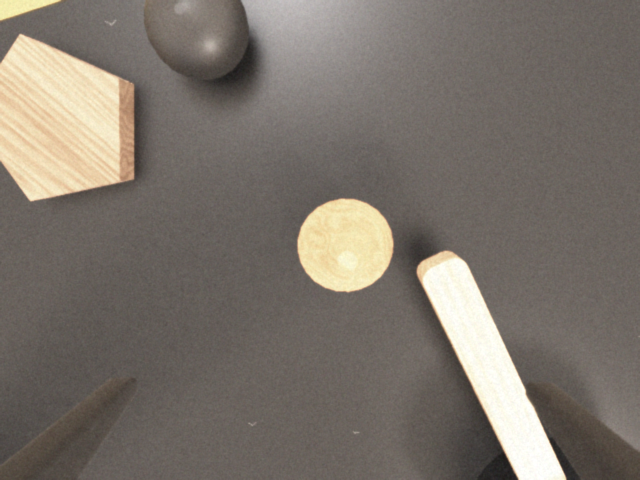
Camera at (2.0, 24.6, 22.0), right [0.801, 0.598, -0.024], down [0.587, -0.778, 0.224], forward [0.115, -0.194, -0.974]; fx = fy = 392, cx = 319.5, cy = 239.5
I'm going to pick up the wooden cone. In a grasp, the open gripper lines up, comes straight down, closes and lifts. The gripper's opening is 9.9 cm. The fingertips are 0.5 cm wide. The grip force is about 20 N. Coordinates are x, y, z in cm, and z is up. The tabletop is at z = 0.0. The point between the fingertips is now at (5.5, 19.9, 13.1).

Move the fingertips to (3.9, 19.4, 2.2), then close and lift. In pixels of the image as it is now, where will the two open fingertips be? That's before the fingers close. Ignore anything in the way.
(204, 253) and (394, 254)

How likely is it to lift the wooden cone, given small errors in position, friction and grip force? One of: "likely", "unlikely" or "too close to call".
too close to call

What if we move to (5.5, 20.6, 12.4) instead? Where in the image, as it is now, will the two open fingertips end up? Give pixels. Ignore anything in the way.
(161, 352) and (533, 356)

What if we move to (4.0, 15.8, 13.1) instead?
(16, 459) and (379, 465)

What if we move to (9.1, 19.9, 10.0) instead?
(269, 391) and (561, 394)

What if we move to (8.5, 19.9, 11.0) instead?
(249, 397) and (563, 401)

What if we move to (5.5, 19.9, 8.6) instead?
(194, 314) and (465, 316)

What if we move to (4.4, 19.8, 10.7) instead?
(141, 325) and (460, 327)

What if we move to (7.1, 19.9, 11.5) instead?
(208, 384) and (540, 387)

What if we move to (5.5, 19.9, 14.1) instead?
(115, 412) and (548, 418)
